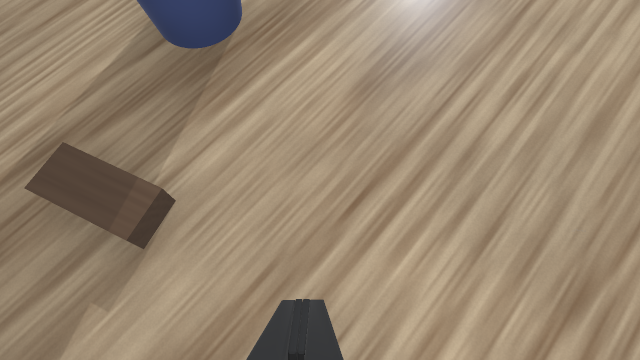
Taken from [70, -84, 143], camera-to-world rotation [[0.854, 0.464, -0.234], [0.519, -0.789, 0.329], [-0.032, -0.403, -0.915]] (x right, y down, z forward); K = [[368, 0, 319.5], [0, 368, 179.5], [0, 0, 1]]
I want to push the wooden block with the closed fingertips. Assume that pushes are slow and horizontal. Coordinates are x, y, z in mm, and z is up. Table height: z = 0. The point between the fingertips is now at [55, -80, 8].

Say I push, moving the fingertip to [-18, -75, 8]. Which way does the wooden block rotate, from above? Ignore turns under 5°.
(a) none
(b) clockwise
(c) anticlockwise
c
